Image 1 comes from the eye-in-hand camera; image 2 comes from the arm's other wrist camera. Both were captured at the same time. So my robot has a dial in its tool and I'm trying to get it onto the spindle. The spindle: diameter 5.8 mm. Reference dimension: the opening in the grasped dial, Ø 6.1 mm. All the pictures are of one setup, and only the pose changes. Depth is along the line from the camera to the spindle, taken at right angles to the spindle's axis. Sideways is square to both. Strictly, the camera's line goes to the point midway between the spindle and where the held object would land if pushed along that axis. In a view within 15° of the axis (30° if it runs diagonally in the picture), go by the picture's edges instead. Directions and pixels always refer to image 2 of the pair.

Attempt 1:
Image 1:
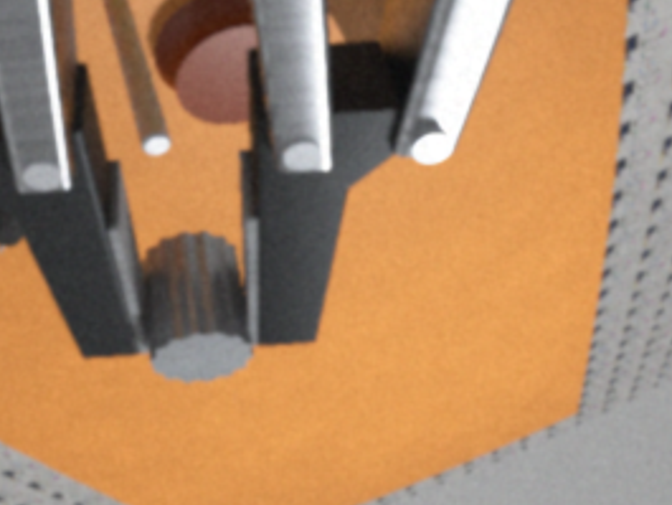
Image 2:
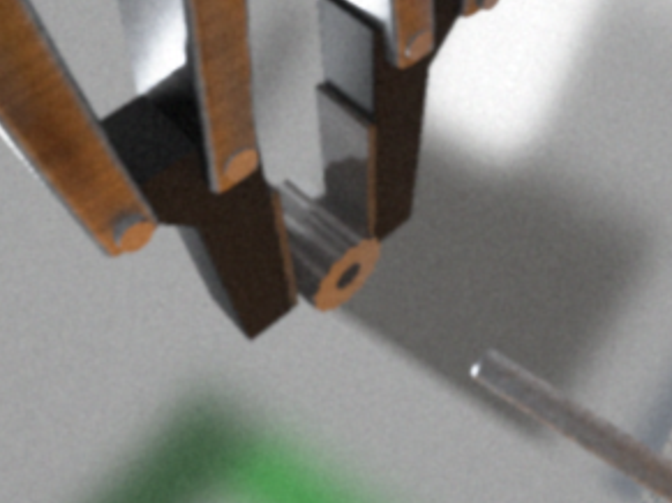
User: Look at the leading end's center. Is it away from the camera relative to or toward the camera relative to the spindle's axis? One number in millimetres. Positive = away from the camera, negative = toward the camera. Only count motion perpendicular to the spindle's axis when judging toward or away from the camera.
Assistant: 0

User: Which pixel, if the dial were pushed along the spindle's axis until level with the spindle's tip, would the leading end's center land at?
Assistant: (479, 361)

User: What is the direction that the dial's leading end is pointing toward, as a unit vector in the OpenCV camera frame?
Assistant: [0.68, 0.56, -0.47]

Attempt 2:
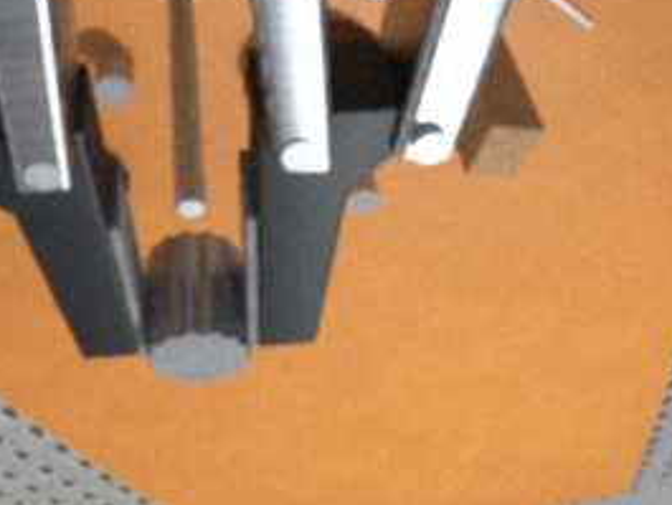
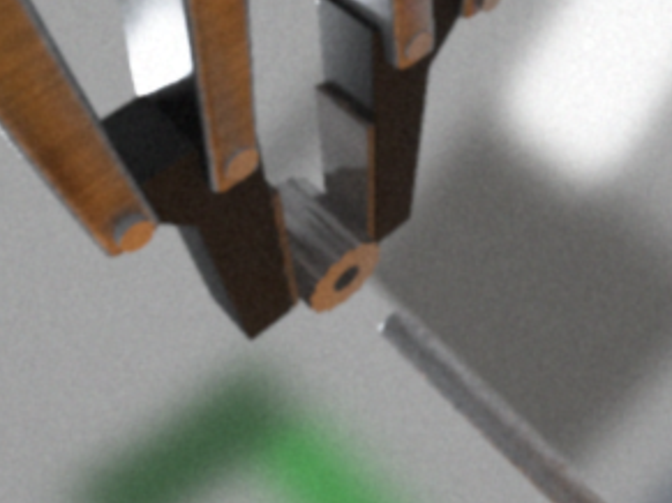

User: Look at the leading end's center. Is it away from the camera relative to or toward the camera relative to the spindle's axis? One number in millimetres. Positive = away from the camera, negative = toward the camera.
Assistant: 0

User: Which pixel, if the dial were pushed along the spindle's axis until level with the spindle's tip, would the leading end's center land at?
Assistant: (389, 320)

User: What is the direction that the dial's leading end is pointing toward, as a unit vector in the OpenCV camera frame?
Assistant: [0.64, 0.60, -0.48]

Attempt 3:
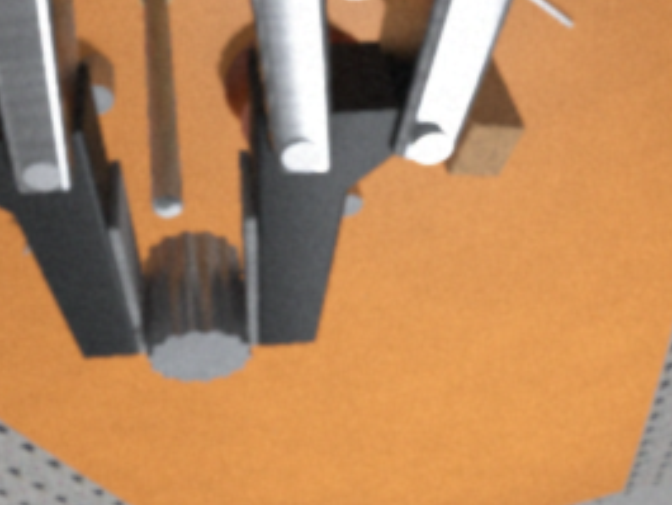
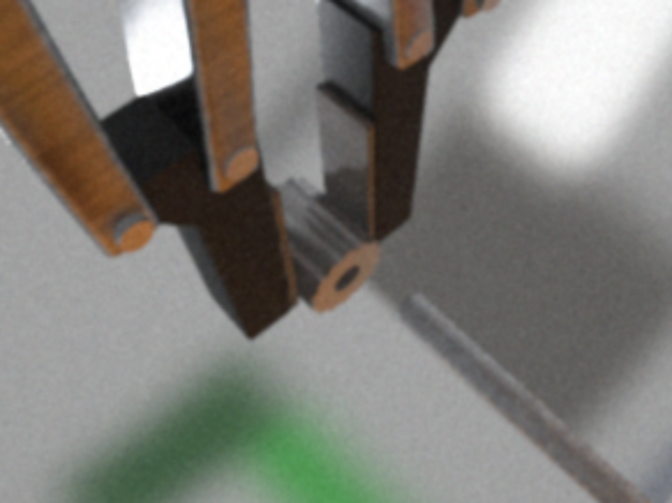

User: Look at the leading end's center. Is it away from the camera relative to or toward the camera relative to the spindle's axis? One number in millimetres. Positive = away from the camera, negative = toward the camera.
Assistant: 0

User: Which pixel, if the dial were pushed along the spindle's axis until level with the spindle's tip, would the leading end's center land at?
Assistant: (391, 319)

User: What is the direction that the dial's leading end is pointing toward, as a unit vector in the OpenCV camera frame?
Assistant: [0.66, 0.59, -0.46]

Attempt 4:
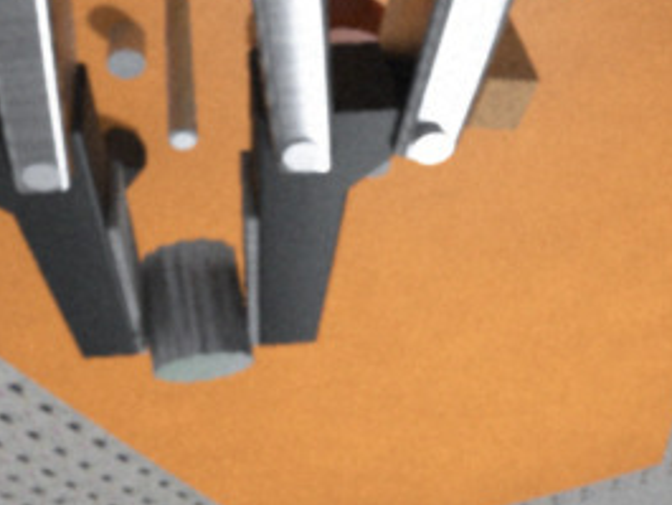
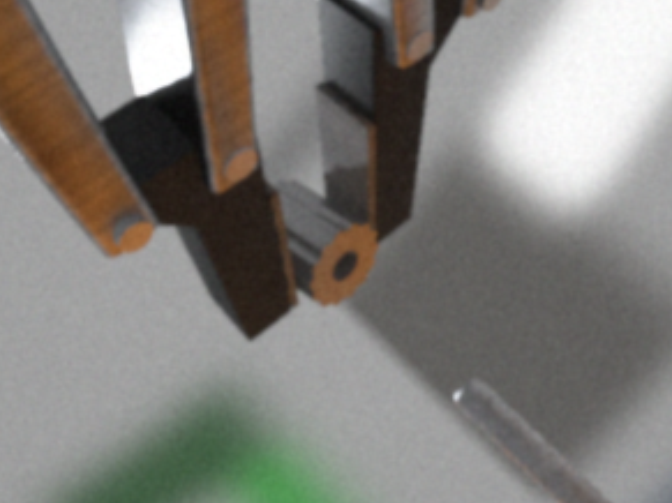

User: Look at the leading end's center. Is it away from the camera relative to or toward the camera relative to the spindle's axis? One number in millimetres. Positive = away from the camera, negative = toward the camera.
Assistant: -2

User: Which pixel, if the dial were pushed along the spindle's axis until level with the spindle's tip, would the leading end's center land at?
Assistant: (466, 382)

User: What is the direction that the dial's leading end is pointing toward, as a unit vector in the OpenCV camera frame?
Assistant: [0.67, 0.41, -0.62]

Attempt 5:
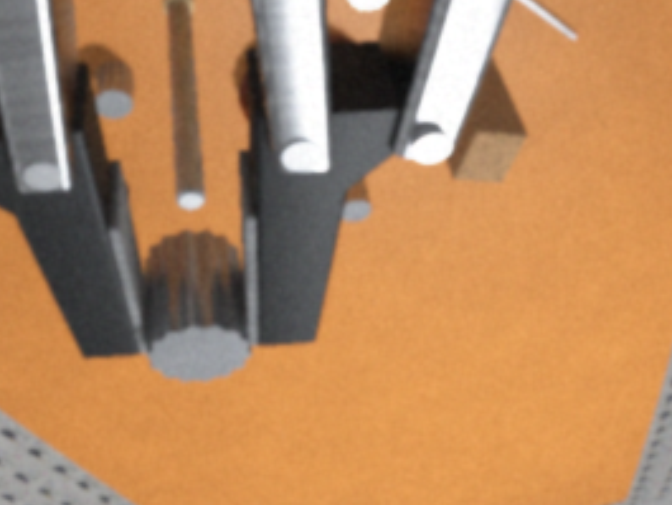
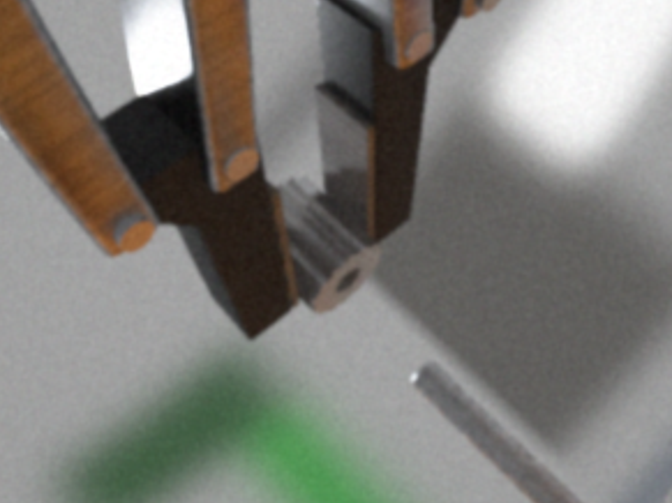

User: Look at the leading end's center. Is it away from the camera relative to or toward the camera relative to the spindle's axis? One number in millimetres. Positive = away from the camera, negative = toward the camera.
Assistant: -6

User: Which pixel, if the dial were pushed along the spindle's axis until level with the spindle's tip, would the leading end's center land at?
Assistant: (425, 355)

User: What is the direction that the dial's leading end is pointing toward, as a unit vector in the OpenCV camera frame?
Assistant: [0.66, 0.62, -0.42]
